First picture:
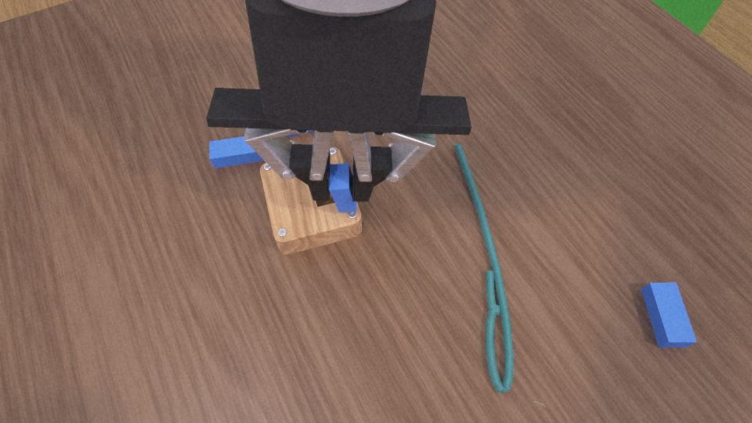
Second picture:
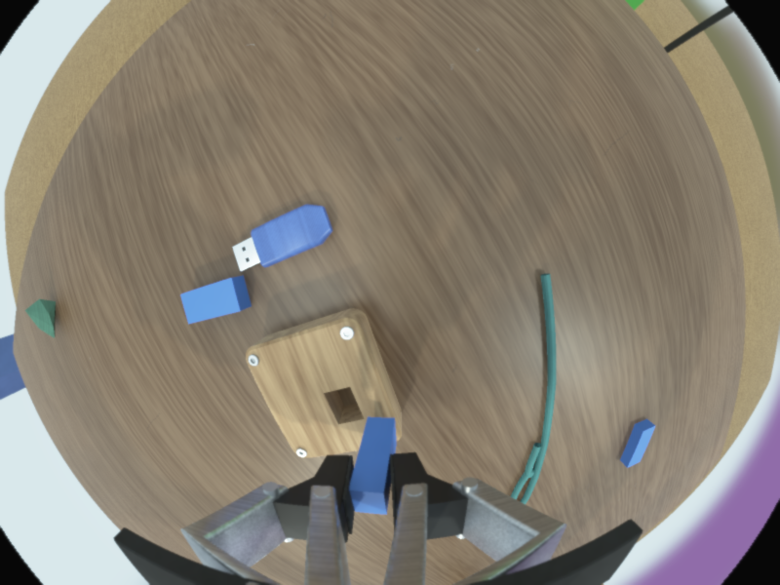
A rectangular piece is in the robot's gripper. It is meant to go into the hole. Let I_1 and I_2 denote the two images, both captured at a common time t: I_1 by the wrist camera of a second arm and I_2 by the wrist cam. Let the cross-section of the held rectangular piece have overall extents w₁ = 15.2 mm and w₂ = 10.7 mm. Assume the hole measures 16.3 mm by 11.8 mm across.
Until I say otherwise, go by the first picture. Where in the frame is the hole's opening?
[323, 193]

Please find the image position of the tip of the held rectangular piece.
[348, 200]

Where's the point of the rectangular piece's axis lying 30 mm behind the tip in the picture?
[340, 179]

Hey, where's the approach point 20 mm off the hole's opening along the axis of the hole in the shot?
[320, 175]

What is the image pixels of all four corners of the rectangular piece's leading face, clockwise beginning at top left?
[339, 189], [356, 188], [357, 211], [339, 212]

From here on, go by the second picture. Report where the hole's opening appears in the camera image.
[344, 406]

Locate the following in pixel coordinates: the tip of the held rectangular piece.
[382, 430]

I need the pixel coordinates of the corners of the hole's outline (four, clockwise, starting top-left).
[323, 393], [350, 386], [364, 418], [338, 424]

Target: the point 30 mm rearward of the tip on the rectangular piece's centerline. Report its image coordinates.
[370, 492]

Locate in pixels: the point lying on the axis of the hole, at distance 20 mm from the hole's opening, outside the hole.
[334, 435]

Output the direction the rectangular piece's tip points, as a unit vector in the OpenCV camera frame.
[0.13, -0.31, 0.94]

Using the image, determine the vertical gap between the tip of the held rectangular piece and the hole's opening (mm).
5.5 mm

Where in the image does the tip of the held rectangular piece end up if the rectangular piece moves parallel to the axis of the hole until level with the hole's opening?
[383, 423]

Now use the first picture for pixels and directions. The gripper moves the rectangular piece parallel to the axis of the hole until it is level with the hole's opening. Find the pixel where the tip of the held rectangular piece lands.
[348, 205]

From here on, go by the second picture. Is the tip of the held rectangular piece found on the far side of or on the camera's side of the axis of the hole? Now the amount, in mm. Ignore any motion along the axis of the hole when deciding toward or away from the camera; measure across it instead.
Far side, 4.5 mm

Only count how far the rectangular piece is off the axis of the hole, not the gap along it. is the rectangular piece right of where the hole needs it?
yes

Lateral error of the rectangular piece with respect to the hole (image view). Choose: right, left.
Right

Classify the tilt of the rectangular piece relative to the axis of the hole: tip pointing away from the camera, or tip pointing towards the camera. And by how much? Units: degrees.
Towards, 10.1°

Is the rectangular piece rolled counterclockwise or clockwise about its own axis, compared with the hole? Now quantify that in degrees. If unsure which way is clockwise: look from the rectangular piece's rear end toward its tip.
Clockwise, 15.6°

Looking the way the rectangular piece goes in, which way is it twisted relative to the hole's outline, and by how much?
Clockwise, 15.6°

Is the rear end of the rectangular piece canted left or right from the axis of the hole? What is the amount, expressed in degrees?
Left, 2.7°

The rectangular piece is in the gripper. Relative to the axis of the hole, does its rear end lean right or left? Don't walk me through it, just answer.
Left

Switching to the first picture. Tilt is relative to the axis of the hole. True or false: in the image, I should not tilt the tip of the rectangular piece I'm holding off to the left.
False

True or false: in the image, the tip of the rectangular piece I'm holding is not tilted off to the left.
True
